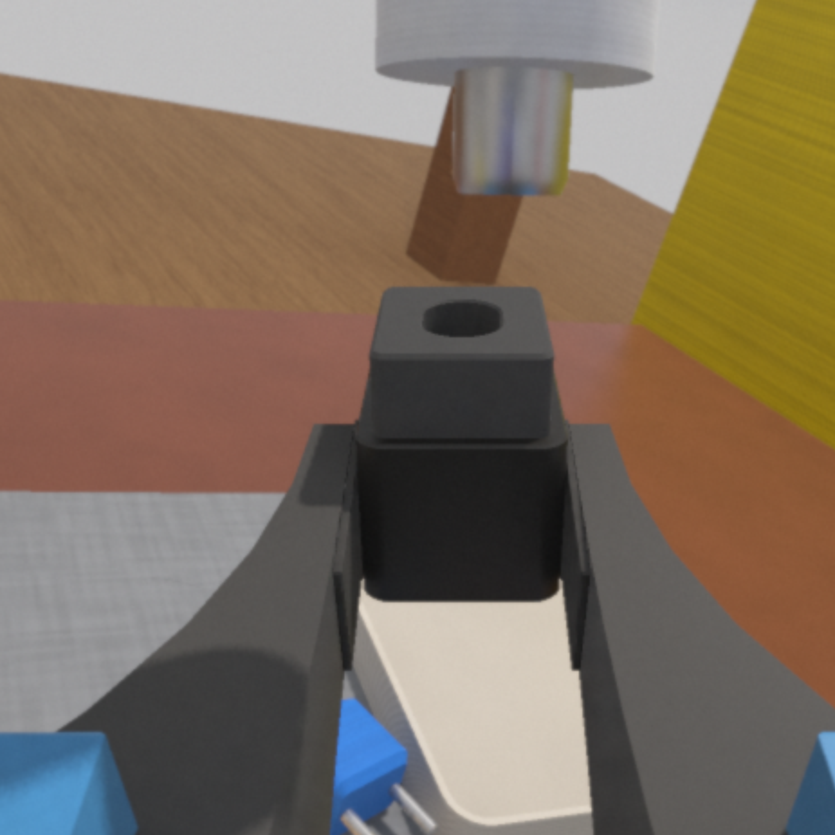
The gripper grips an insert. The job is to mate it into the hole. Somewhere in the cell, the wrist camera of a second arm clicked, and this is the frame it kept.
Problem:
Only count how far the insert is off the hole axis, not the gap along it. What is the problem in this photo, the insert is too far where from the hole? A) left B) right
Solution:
B
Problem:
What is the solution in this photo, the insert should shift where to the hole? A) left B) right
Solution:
A
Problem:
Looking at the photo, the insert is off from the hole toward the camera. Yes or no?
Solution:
Yes
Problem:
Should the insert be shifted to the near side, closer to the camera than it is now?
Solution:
No
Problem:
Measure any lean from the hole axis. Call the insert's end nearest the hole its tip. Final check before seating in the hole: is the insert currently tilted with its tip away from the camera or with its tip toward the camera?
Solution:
It is tilted with its tip 12° toward the camera.
